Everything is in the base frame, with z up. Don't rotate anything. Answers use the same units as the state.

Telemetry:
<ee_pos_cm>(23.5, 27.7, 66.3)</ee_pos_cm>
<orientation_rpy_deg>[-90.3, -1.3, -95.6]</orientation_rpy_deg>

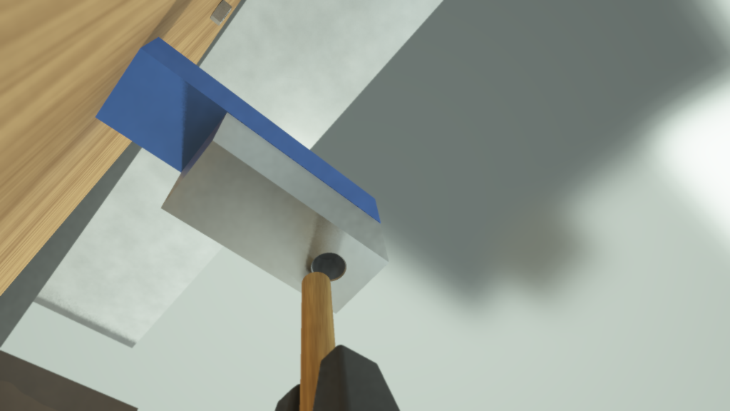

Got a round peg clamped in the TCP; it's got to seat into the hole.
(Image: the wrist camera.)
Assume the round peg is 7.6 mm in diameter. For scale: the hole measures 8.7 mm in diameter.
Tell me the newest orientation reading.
[-90.3, -1.3, -95.6]
